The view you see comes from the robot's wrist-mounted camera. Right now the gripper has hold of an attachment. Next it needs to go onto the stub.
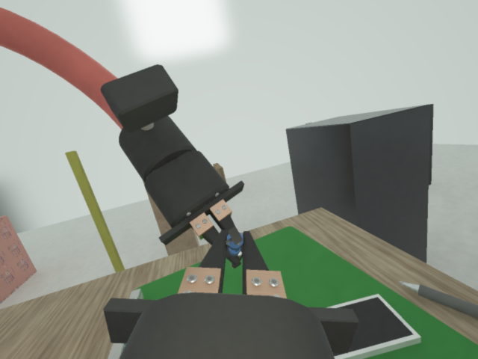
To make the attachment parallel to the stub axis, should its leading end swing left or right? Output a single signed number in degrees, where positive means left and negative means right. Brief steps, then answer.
Leading end at (234, 250)
30 mm back along its center line: (234, 242)
If it were straight, that would be at (236, 242)
The difference has a component of 1.9 px left
At about 1.4 px/mm, that's 1.9 / 1.4 = 1.4 mm
Its tail end leans asin(1.4 / 30) = 3° that way, so its leading end points right
Final answer: +3
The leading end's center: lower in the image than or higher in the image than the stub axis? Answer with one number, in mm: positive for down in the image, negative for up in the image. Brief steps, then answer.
Leading end at (234, 250), stub at (239, 253)
Gap along the axis ≈ 23.7 mm
Pushed straight on, it lands at (233, 254)
Its miss has a component of 1.7 px down in the image
Scale that way ≈ 1.11 px/mm
Offset = 1.7 / 1.11 = 1.5 mm
Final answer: +1.5
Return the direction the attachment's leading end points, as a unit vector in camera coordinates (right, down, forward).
[-0.03, 0.49, 0.87]
